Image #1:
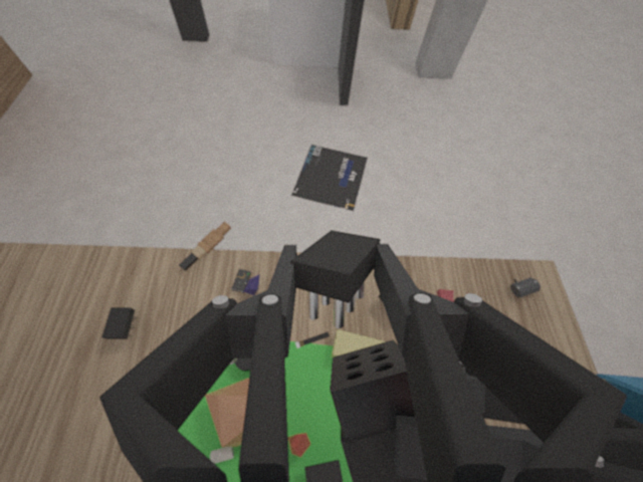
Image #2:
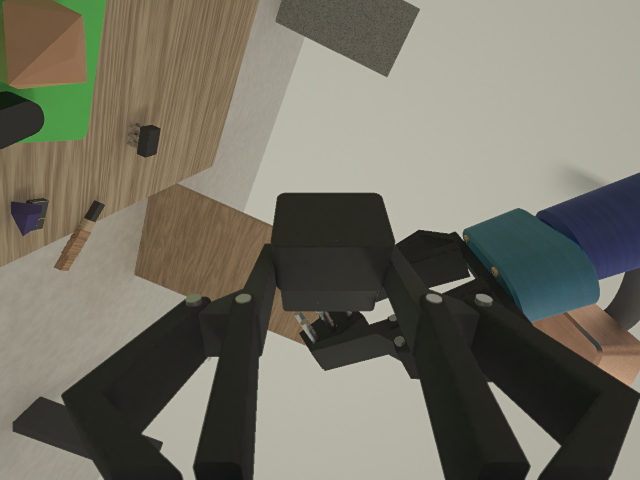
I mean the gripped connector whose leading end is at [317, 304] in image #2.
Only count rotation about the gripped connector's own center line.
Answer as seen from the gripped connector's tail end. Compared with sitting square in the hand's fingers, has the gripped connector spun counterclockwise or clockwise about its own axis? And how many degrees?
28° clockwise

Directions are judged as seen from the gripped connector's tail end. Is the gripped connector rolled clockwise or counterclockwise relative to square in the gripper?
clockwise

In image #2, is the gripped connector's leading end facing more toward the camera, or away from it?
toward

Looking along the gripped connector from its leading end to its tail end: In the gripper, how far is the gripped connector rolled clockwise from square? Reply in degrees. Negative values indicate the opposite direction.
-28
